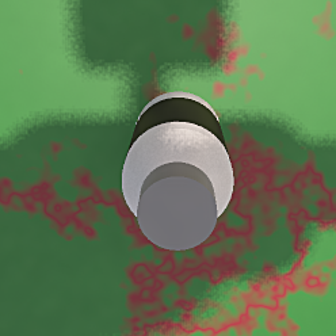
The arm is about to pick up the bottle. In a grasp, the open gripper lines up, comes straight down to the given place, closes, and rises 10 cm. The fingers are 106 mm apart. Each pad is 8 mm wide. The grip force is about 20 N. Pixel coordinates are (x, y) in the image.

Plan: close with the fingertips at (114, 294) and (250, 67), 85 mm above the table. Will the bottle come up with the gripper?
Yes.
